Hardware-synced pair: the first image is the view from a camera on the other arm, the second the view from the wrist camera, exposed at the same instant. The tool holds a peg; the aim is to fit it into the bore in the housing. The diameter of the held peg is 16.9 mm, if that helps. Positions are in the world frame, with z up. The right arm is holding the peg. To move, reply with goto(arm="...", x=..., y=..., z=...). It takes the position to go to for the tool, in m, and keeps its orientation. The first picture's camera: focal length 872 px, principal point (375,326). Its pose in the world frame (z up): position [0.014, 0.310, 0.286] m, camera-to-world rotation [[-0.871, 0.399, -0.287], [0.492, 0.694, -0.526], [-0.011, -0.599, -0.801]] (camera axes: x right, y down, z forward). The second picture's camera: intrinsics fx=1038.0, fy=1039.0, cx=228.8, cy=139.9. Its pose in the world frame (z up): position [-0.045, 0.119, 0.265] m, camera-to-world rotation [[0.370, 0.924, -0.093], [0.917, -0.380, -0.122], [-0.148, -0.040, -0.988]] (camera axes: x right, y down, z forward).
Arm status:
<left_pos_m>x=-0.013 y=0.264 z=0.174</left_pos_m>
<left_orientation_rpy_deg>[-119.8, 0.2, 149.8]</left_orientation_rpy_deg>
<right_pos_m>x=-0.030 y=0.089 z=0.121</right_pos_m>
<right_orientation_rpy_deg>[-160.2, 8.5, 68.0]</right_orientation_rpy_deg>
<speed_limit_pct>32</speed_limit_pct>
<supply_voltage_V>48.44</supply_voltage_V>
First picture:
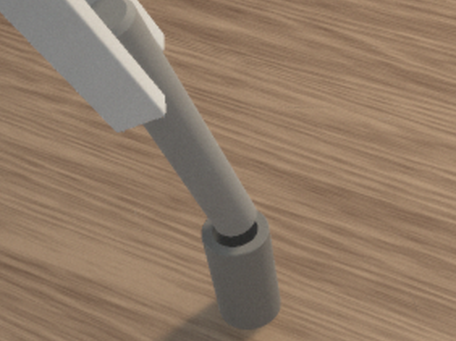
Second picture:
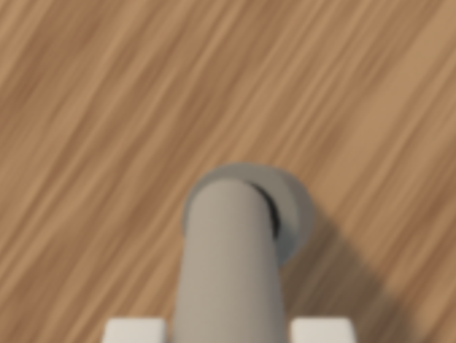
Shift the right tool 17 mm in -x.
goto(arm="right", x=-0.047, y=0.089, z=0.121)

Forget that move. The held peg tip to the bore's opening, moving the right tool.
goto(arm="right", x=-0.028, y=0.090, z=0.117)
